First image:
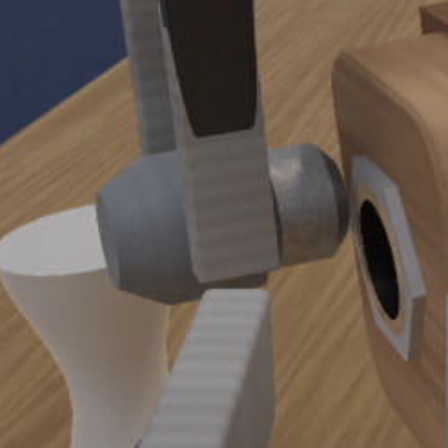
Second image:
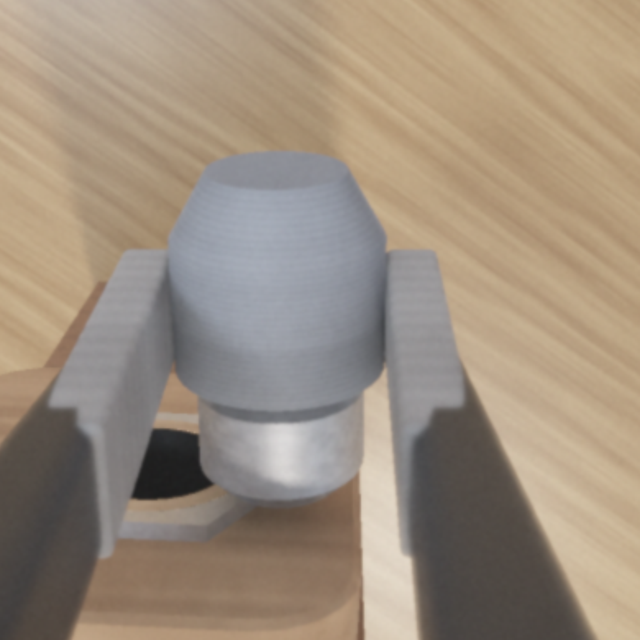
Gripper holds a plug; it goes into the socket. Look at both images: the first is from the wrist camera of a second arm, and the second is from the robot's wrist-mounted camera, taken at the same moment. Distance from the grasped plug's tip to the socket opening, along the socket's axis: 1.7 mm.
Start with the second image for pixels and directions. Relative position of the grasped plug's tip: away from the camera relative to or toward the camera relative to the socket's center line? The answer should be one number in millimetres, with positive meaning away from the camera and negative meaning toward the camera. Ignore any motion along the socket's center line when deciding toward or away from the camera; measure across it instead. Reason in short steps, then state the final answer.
The second image: tip at (282, 477), socket at (151, 462)
The first image: tip at (335, 197), socket at (379, 259)
Let g be the gap along the axis, d the offset away from the second image's camera, and s the offset to the right in the second image
s ≈ 14.7 mm
In the second image it looks -1.9 mm out along the axis: 0.89 g + 0.45 d - 0.03 s = -1.9
In the first image it looks -10.8 mm across the axis (down is positive): 0.95 d - 0.31 s = -10.8
Solving: g = 1.7 mm, d = -6.6 mm
So: -6.6

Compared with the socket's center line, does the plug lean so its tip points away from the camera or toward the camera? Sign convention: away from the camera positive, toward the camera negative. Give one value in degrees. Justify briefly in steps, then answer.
If it were straight, the plug would be seen about 62° from end-on
It's seen about 59° from end-on
Its rear end leans 62 - 59 = 3° toward the camera, so its tip points away from the camera
So: 3

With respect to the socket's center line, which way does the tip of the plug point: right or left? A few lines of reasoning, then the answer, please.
Tip at (282, 477)
30 mm back along its center line: (277, 218)
If it were straight, that would be at (295, 214)
The difference has a component of 18.4 px left
At about 9.81 px/mm, that's 18.4 / 9.81 = 1.9 mm
Its rear end leans asin(1.9 / 30) = 4° that way, so its tip points right
So: Right
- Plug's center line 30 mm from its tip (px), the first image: (142, 233)
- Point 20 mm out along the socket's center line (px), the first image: (246, 291)
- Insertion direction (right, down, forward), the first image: [0.94, -0.23, 0.26]
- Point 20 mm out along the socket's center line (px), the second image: (153, 297)
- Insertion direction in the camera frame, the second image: [-0.06, 0.95, 0.29]
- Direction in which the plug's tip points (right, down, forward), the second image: [0.00, 0.94, 0.35]
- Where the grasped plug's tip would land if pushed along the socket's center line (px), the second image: (282, 490)
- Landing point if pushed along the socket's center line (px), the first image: (346, 195)

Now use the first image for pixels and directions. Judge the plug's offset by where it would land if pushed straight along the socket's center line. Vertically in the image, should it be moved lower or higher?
Lower

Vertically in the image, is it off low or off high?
High
